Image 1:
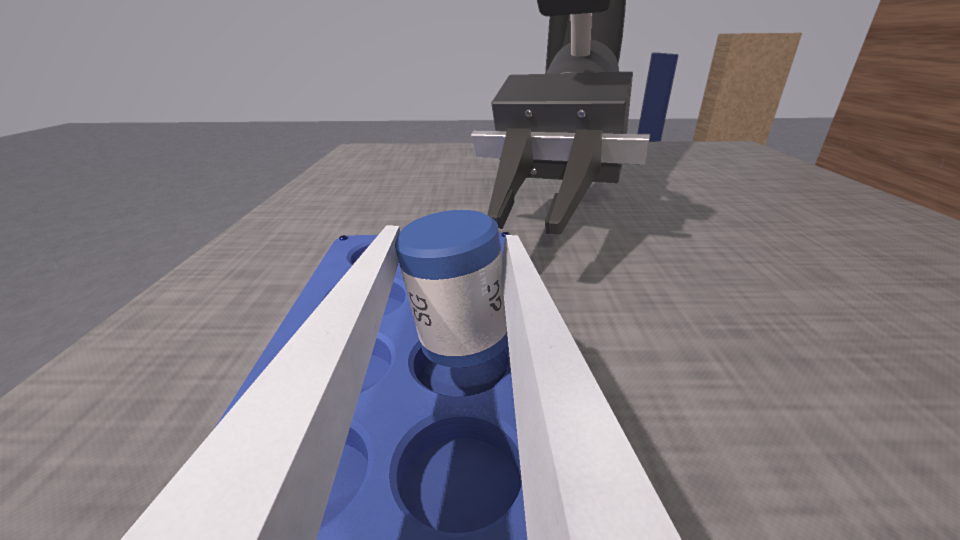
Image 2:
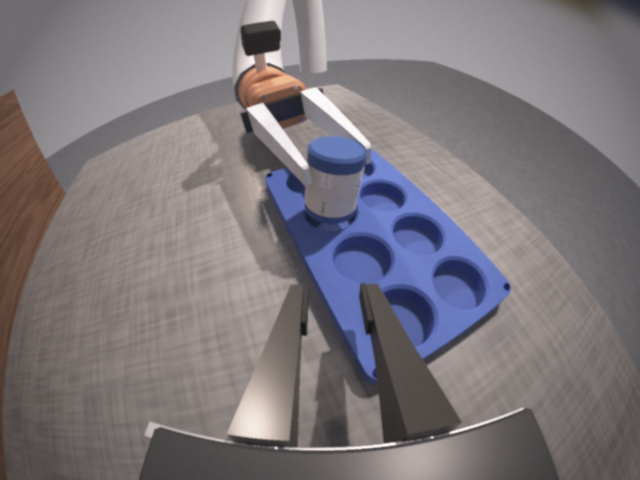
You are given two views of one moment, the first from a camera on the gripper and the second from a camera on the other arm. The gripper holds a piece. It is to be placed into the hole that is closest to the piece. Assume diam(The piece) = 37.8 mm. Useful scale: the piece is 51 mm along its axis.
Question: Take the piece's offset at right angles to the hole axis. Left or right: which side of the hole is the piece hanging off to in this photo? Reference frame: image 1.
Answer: right
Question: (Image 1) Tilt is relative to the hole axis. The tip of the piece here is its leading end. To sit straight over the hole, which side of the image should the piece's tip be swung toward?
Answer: Left
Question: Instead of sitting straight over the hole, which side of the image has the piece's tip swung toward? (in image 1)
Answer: Right
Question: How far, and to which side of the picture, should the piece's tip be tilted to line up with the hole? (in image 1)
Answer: 7° to the left
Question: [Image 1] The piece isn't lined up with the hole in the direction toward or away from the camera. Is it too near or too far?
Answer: Too far
